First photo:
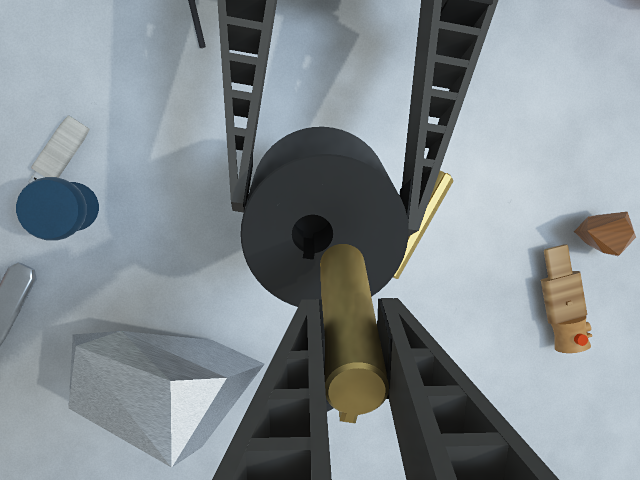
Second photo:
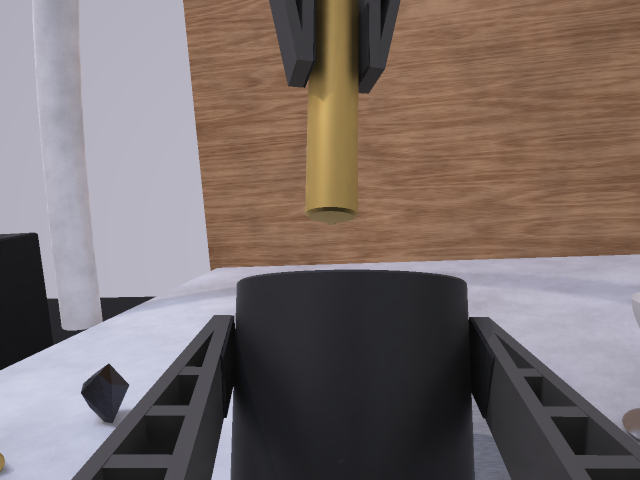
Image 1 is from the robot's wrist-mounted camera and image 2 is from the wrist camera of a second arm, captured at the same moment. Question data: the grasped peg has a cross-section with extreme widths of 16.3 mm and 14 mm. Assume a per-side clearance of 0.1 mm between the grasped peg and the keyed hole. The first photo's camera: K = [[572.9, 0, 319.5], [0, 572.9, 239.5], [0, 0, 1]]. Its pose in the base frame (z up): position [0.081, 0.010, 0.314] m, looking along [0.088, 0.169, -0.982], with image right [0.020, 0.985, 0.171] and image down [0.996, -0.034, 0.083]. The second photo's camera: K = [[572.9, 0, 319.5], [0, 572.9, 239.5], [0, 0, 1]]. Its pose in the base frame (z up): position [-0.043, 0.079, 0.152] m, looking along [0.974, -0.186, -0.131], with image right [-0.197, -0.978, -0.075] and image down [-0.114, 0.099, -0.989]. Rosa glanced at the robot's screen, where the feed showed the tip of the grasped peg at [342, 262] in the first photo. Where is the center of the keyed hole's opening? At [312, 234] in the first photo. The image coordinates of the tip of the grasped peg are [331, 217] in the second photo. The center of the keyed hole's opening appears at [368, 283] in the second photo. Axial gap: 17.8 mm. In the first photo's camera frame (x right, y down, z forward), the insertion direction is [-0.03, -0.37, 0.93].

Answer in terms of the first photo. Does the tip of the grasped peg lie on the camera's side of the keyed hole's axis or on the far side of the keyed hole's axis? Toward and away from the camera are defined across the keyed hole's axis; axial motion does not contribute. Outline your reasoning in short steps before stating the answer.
The first photo: tip at [342, 262], keyed hole at [312, 234]
The second photo: tip at [331, 217], keyed hole at [368, 283]
Let g be the gap along the axis, d the offset away from the first photo's camera, and s the offset to the right in the first photo
s ≈ 8.6 mm
In the first photo it looks 9.6 mm out along the axis: 0.36 g + 0.93 d - 0.06 s = 9.6
In the second photo it looks 17.6 mm out along the axis: 0.99 g - 0.1 d + 0.04 s = 17.6
Solving: g = 17.8 mm, d = 4.0 mm
So: far side

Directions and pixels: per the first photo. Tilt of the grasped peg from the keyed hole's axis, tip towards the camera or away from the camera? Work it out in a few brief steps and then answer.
Tip at [342, 262]
50 mm back along its center line: [352, 354]
If it were straight, that would be at [356, 349]
The difference has a component of 5.1 px away from the camera
At about 3.61 px/mm, that's 5.1 / 3.61 = 1.4 mm
Its tail end leans asin(1.4 / 50) = 2° that way, so its tip points towards the camera
So: towards

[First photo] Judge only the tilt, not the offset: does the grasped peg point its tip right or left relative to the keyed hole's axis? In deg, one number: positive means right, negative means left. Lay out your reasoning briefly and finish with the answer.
Tip at [342, 262]
50 mm back along its center line: [352, 354]
If it were straight, that would be at [356, 349]
The difference has a component of 4.7 px left
At about 4.23 px/mm, that's 4.7 / 4.23 = 1.1 mm
Its tail end leans asin(1.1 / 50) = 1° that way, so its tip points right
So: 1

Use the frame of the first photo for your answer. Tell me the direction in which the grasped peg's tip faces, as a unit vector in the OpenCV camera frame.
[-0.01, -0.40, 0.92]

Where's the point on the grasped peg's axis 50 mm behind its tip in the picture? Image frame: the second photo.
[333, 46]

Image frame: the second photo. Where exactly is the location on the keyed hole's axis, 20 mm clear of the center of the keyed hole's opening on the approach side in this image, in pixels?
[367, 208]

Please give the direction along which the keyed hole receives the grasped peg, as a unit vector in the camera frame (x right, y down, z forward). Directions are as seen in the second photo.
[-0.01, 0.98, -0.18]

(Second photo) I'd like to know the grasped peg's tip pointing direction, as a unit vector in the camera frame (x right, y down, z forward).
[-0.02, 0.98, -0.21]

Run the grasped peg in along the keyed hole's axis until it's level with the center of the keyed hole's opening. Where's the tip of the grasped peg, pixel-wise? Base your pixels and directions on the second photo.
[331, 284]

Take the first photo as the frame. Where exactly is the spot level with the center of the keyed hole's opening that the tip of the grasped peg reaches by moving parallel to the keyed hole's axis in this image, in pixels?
[338, 242]
